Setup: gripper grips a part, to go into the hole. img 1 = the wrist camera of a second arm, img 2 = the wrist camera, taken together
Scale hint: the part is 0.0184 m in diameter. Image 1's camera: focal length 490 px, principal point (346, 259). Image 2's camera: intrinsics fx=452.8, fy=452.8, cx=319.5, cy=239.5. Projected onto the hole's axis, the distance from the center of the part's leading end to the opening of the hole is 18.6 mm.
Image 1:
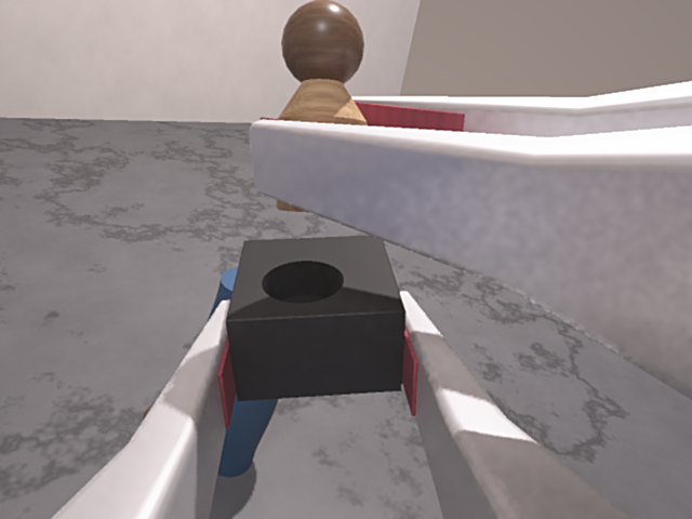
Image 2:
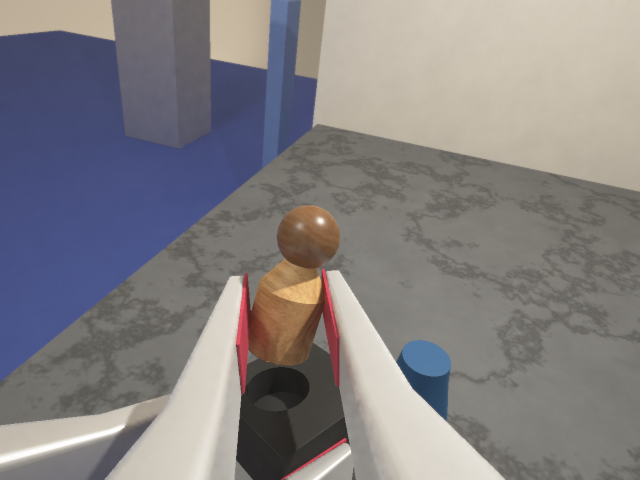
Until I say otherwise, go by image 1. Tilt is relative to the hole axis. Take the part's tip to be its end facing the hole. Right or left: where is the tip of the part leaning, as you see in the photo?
left

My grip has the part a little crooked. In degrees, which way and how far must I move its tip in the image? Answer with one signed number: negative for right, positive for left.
-3°

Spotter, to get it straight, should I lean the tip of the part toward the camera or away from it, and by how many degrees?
Away from the camera, 20°

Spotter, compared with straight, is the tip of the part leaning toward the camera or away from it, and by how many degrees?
Toward the camera, 20°

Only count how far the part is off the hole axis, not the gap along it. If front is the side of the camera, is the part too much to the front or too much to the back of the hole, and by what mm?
Too much to the front, 3.0 mm.

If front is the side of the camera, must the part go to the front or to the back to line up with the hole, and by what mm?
To the back, 3.0 mm.
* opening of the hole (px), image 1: (303, 280)
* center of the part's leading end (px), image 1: (320, 210)
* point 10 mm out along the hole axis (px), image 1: (300, 241)
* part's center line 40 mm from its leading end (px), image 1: (323, 7)
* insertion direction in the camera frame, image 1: [0.01, 0.88, 0.48]
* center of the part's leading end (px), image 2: (275, 348)
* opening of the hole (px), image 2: (278, 387)
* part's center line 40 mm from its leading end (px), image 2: (316, 210)
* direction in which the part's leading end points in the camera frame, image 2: [-0.28, 0.94, 0.21]
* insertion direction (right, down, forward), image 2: [0.01, 0.92, 0.40]
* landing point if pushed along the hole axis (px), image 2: (279, 400)
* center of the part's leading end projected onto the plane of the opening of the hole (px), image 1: (323, 286)

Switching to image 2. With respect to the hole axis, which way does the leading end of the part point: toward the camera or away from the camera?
toward

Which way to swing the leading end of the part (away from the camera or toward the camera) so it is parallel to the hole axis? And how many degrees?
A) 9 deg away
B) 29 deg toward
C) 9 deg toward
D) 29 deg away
A
